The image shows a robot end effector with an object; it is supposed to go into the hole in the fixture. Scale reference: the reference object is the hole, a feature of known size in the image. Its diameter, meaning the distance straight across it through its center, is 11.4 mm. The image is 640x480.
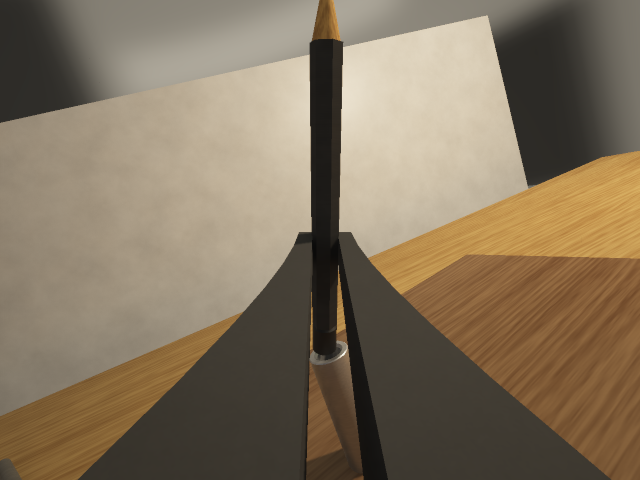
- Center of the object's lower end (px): (324, 348)
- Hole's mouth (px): (328, 351)
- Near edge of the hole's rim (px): (330, 357)
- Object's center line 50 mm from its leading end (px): (325, 247)
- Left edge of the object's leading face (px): (314, 350)
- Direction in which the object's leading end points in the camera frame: [0.00, 0.93, 0.37]
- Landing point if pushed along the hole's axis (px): (325, 352)
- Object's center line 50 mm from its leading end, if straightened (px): (287, 246)
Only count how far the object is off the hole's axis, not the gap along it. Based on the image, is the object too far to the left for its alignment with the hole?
Yes
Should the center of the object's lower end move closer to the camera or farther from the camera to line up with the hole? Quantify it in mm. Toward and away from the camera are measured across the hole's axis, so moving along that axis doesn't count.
Closer, 0.3 mm
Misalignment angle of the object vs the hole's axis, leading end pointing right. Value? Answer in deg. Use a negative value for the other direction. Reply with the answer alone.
-16
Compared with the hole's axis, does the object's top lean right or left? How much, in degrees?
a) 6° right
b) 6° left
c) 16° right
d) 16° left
c
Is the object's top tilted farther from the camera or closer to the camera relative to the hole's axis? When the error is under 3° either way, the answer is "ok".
Closer
